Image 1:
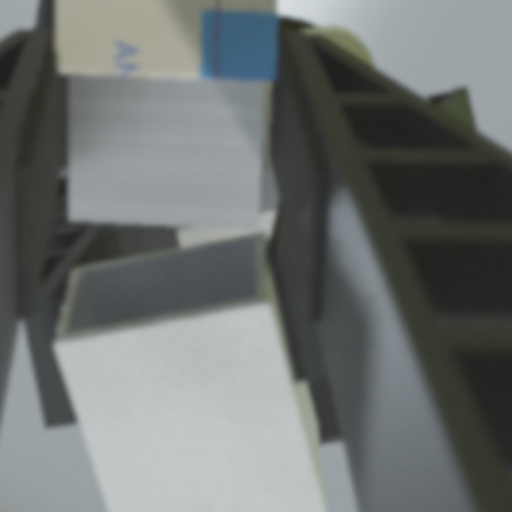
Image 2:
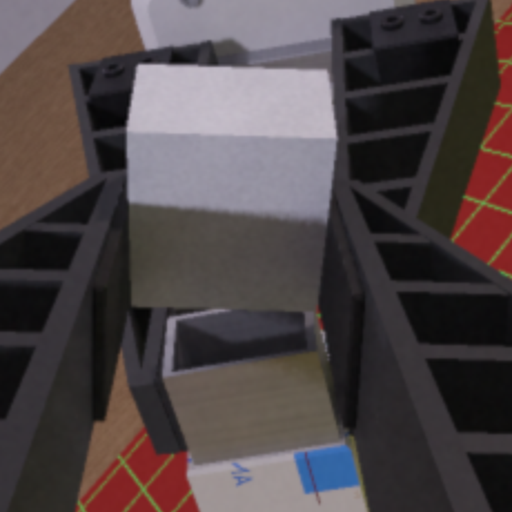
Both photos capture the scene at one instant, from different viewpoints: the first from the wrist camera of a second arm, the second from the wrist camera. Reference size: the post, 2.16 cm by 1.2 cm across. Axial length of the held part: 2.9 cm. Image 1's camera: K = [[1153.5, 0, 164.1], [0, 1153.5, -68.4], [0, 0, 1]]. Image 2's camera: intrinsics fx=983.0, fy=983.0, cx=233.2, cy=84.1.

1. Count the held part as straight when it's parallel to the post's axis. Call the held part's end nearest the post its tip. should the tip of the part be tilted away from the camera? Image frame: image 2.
no
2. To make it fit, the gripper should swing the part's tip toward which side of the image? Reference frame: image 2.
Right
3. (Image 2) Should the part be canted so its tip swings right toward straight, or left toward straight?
Right
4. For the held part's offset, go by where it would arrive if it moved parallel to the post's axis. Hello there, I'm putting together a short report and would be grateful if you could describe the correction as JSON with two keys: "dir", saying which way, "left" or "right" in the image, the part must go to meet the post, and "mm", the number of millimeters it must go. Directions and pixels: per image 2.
{"dir": "left", "mm": 0.7}
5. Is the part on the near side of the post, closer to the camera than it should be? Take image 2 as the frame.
No
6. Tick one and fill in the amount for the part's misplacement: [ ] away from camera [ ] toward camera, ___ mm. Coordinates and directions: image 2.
Away from camera, 3.2 mm
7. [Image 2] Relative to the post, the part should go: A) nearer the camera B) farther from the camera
A
